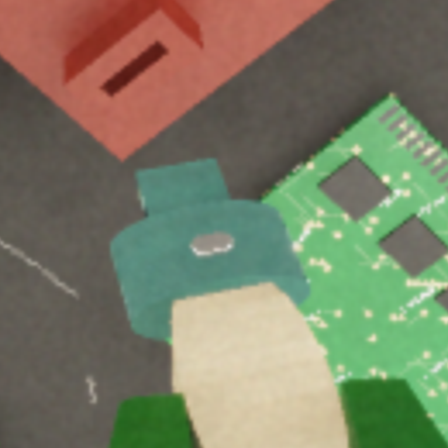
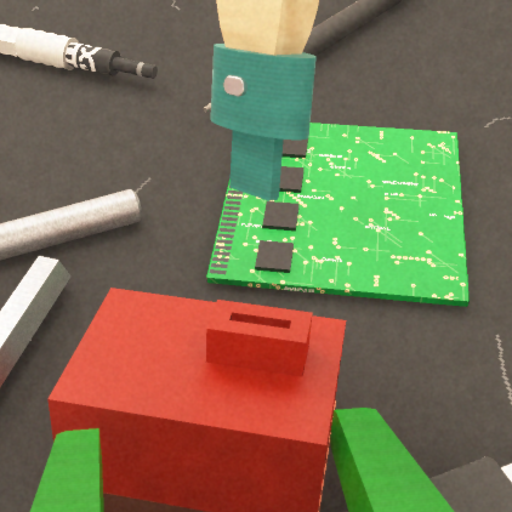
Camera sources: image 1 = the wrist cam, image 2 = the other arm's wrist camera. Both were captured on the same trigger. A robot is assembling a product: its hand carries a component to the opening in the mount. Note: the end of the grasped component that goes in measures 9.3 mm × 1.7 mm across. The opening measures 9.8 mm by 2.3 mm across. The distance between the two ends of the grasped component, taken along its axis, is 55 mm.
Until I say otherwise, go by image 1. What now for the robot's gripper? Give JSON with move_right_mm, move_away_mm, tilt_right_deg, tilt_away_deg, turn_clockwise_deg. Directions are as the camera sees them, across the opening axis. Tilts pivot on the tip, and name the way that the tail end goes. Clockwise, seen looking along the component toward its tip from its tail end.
{"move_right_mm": -3.5, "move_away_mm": -0.4, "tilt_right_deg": -9, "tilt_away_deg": -10, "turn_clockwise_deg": -40}

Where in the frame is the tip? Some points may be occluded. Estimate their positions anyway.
[175, 169]

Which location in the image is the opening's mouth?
[133, 69]

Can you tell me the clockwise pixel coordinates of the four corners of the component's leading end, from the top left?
[136, 171], [213, 158], [212, 168], [136, 181]

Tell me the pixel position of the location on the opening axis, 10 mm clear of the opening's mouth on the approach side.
[138, 114]

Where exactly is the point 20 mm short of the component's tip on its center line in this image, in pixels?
[221, 304]

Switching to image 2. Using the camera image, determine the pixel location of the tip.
[253, 193]

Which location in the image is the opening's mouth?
[260, 320]

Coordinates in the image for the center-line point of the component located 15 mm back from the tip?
[260, 90]

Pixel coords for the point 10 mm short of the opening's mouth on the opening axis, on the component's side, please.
[263, 268]

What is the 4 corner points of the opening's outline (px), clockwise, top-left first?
[231, 312], [291, 320], [289, 328], [229, 320]

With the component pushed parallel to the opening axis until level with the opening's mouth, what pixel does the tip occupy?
[247, 310]

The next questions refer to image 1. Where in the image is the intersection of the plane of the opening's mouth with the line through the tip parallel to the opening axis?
[161, 69]
